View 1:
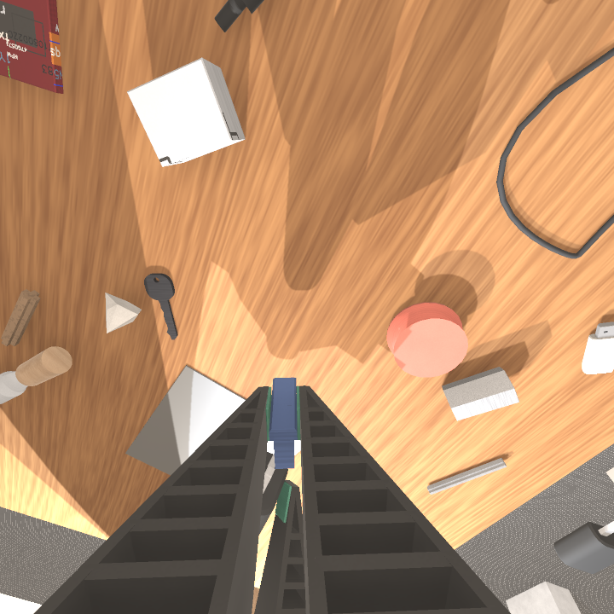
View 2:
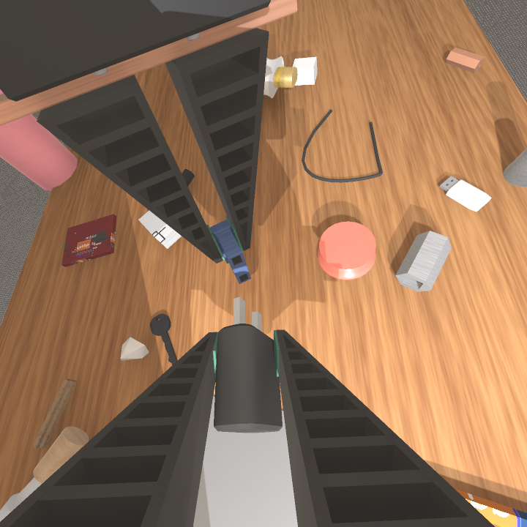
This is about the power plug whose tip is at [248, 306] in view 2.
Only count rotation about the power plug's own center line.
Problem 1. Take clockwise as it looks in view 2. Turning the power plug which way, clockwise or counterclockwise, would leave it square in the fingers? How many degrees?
Clockwise, 26°

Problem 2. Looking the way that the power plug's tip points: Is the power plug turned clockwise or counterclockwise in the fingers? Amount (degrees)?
Counterclockwise, 26°

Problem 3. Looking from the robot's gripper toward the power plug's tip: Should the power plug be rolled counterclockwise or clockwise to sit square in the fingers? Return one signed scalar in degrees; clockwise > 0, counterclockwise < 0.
26

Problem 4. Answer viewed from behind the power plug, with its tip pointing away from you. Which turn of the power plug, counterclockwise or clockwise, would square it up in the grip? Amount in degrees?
Clockwise, 26°
